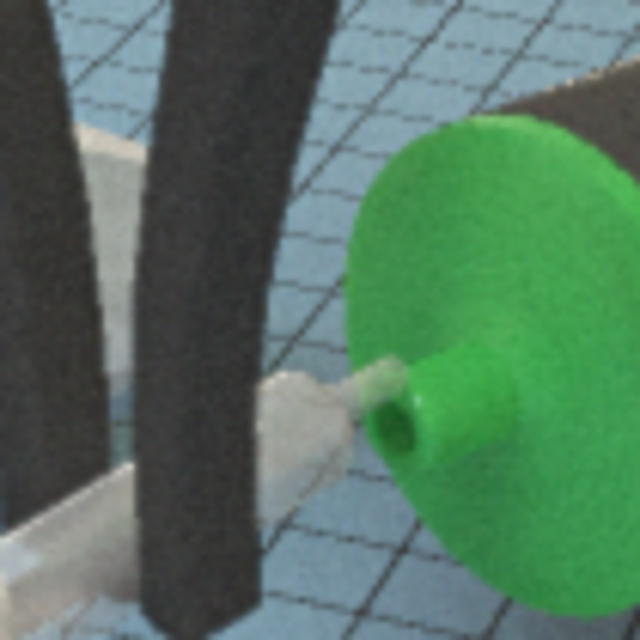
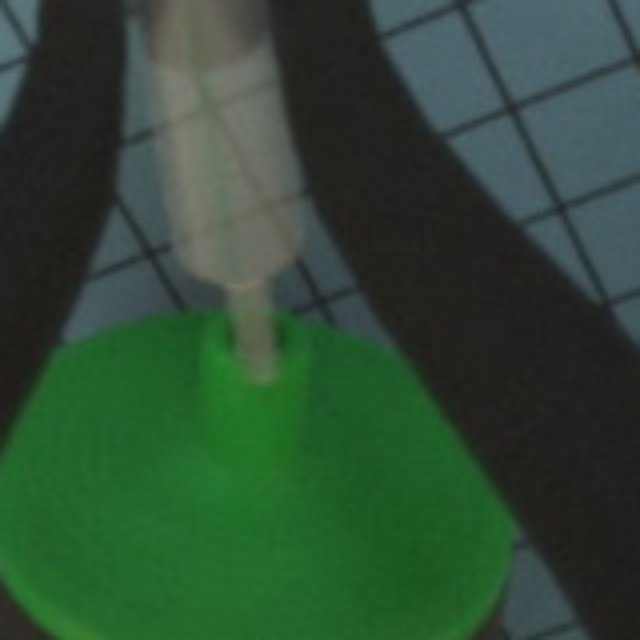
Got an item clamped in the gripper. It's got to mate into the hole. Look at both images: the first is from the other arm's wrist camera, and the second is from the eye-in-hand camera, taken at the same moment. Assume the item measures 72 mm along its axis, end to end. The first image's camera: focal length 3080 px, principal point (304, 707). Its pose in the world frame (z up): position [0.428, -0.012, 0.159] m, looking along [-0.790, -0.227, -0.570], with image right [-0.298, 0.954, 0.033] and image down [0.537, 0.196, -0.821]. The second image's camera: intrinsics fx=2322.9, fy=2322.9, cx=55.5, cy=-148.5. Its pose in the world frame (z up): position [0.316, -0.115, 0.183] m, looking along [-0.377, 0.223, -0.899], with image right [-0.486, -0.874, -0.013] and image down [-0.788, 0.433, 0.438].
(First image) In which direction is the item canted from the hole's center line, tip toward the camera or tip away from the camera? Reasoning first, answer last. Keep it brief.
If it were straight, the item would be seen about 52° from end-on
It's seen about 43° from end-on
Its back end leans 52 - 43 = 9° toward the camera, so its tip points away from the camera
=> away
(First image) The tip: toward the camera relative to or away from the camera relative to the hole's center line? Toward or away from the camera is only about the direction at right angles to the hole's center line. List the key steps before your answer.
The first image: tip at (395, 372), hole at (395, 428)
The second image: tip at (261, 372), hole at (256, 333)
Let g be the gap along the axis, d the offset away from the first image's camera, and s the offset downward in the first image
s ≈ -4.4 mm
In the first image it looks -1.9 mm out along the axis: 0.79 g + 0.62 d + 0.01 s = -1.9
In the second image it looks 0.6 mm across the axis (right is positive): 0.71 d - 0.7 s = 0.6
Solving: g = 0.4 mm, d = -3.5 mm
=> toward
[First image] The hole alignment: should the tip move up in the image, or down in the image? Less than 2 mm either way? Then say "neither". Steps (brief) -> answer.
Tip at (395, 372), hole at (395, 428)
Gap along the axis ≈ 0.4 mm
Pushed straight in, it lands at (399, 371)
Its miss has a component of 51.8 px up in the image
Scale that way ≈ 11.75 px/mm
Offset = 51.8 / 11.75 = 4.4 mm
=> down
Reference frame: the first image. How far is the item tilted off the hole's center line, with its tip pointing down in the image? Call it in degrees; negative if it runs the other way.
-7
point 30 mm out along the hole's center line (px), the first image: (124, 545)
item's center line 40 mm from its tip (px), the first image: (91, 563)
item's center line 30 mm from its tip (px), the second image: (208, 56)
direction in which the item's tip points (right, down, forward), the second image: [0.17, 0.88, 0.44]
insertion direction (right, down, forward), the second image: [-0.03, 0.90, 0.44]
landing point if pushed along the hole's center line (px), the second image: (260, 377)
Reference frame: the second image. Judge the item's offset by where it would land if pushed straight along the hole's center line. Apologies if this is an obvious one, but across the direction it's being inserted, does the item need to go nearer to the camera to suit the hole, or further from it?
further
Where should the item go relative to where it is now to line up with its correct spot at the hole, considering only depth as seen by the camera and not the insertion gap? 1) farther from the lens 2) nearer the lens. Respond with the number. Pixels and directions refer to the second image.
1
